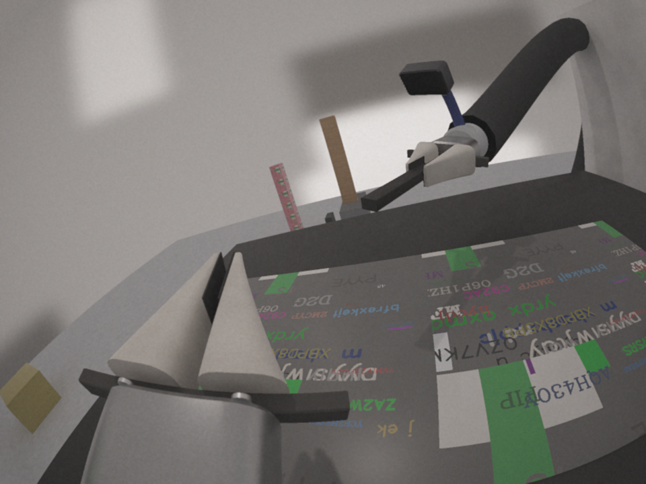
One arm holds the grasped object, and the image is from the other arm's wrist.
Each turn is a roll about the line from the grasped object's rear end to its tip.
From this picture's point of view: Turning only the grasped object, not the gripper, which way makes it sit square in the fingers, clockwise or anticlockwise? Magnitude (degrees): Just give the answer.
0°
